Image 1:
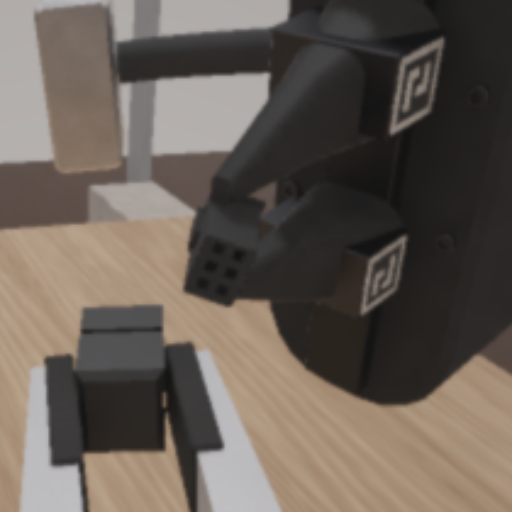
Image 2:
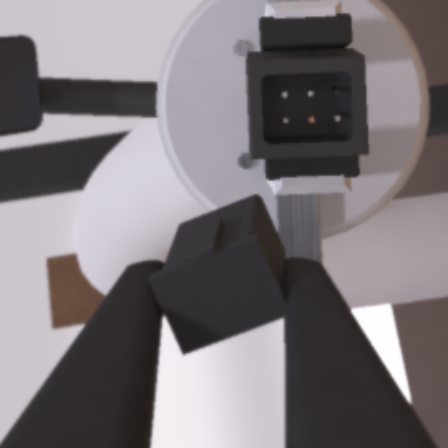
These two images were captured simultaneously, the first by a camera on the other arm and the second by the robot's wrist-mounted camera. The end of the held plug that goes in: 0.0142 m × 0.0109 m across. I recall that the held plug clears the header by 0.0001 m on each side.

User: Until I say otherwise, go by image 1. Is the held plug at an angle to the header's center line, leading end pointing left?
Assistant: Yes

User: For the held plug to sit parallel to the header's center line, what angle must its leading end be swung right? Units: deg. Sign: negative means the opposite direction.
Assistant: 7

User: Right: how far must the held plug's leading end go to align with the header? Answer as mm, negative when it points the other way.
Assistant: -19

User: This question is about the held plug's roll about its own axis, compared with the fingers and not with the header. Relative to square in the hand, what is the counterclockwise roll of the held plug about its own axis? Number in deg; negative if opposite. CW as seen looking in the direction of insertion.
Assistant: 20

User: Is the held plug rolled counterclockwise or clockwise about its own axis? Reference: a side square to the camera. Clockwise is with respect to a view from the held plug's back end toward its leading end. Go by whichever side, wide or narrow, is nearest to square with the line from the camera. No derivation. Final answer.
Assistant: Counterclockwise

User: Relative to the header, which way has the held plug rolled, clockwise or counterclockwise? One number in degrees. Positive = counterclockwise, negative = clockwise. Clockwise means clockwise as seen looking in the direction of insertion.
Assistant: 20

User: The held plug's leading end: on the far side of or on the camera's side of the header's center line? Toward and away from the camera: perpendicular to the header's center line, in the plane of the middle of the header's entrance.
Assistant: Camera's side

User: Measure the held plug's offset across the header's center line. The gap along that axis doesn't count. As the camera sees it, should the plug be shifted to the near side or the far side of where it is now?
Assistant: the far side

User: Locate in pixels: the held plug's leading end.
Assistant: (219, 272)

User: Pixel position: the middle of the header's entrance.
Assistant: (124, 345)

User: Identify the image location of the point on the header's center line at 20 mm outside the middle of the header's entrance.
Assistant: (127, 296)

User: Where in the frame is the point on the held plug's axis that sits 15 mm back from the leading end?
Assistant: (224, 235)

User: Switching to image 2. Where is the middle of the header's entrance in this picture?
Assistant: (307, 107)

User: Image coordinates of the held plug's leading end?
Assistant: (231, 239)

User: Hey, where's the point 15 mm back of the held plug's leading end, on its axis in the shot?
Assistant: (222, 283)

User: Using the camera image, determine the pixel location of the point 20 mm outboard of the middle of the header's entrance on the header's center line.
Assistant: (314, 126)

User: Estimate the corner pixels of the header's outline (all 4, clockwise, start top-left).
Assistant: (260, 74), (351, 71), (353, 141), (263, 144)

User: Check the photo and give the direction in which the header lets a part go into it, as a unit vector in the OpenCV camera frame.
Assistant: [0.02, 0.00, 1.00]

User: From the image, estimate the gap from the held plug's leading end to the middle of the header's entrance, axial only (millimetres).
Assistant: 6 mm

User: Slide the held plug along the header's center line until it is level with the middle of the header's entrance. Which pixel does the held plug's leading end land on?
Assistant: (232, 230)

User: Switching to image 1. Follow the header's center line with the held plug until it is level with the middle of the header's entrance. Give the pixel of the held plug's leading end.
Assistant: (221, 286)
